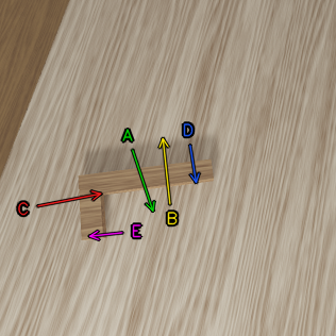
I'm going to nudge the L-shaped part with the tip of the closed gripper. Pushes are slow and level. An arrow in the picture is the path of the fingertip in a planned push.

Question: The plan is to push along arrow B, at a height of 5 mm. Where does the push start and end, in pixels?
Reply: From [169, 204] to [162, 138]

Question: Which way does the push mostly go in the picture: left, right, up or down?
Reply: up

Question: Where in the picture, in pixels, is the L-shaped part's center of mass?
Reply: [134, 187]

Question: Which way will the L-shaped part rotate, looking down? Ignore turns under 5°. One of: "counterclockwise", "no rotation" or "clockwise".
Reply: counterclockwise
